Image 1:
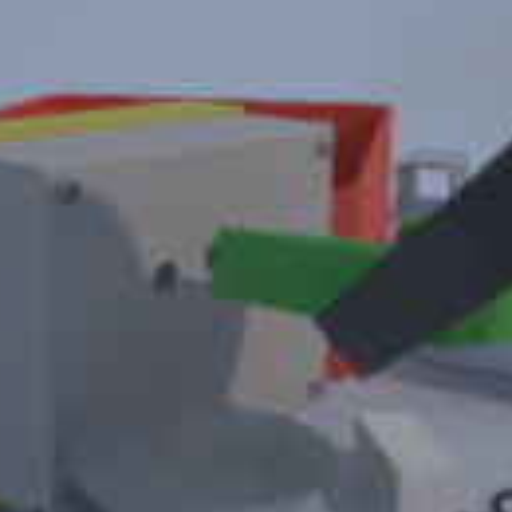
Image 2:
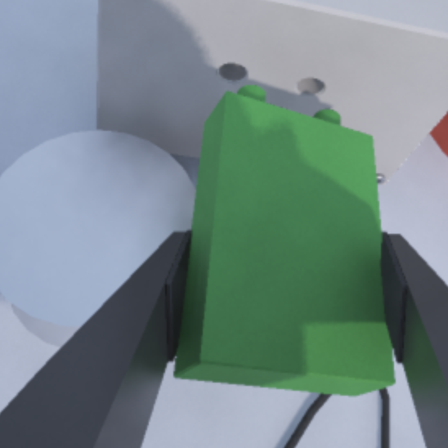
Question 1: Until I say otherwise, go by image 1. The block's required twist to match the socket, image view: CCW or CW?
CCW
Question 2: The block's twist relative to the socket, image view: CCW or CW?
CW
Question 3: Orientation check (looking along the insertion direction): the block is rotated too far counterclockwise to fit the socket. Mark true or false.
False
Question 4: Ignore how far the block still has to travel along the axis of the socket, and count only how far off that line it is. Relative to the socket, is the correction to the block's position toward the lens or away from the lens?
Toward the lens
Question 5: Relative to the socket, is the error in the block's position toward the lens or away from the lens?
Away from the lens
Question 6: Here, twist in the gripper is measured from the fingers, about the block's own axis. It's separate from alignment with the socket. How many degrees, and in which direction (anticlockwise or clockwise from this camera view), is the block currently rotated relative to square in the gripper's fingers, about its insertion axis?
27°, clockwise
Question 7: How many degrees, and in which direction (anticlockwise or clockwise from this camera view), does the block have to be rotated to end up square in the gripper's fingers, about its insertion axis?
27°, anticlockwise
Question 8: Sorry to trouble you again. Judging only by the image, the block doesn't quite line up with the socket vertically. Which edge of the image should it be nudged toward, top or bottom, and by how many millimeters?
Bottom, 5.0 mm
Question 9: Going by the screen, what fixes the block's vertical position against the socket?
Bring it lower
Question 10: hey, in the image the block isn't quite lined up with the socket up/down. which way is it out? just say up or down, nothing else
up
